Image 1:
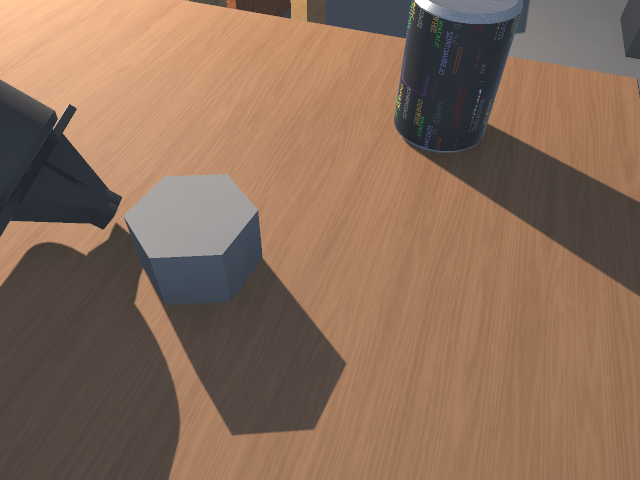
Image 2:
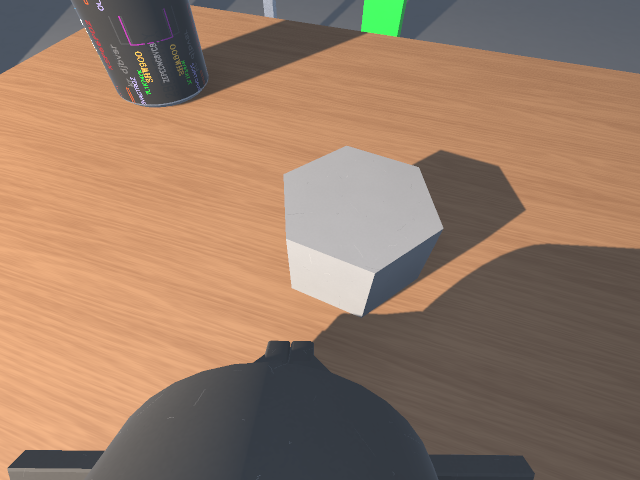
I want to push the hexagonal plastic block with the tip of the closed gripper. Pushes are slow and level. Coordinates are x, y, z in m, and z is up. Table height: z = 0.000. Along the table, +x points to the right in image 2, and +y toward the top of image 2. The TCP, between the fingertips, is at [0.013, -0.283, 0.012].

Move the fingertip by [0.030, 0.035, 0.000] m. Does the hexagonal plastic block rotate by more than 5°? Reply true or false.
true
